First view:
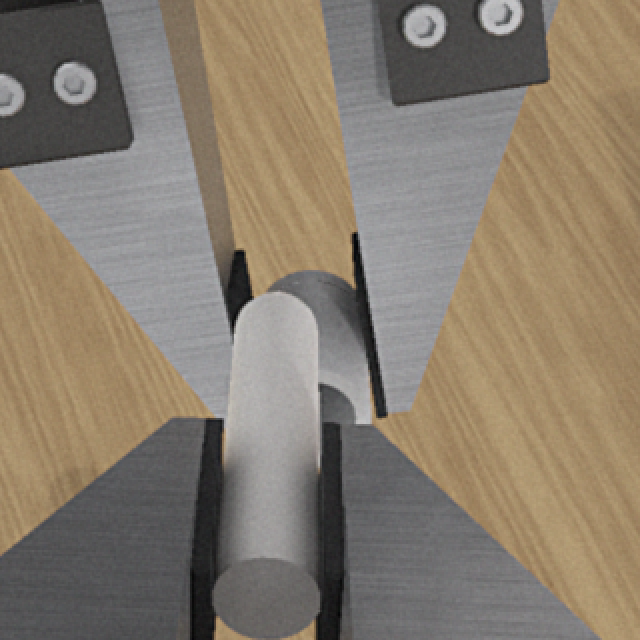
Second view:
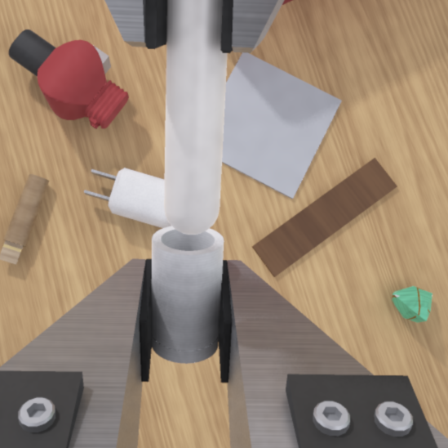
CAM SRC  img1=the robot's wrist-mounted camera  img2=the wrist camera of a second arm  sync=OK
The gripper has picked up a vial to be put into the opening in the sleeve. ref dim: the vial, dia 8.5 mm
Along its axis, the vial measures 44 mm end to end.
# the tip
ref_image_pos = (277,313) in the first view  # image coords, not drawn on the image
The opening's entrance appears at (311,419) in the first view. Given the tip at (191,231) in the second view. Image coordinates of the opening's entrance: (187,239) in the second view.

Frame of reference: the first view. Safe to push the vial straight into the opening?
No. Move the vial 4 mm right and 21 mm farther from the camera. Then guide it straight in.
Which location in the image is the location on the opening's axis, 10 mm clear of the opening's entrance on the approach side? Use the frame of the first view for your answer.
(311,470)
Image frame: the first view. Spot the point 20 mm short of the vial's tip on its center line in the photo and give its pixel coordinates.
(272,423)
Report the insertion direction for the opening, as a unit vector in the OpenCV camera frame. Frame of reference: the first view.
[0.04, -0.48, 0.88]
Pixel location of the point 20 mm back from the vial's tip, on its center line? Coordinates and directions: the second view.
(195,104)
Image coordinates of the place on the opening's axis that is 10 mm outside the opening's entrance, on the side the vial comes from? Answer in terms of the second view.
(189,191)
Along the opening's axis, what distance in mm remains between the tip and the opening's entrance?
11 mm
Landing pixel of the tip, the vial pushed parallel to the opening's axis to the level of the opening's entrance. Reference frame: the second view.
(189,294)
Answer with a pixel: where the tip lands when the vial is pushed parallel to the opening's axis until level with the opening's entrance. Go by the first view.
(278,262)
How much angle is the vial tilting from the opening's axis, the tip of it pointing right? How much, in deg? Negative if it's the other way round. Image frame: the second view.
0
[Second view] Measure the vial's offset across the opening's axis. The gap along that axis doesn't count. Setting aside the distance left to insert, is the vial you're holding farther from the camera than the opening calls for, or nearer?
Nearer
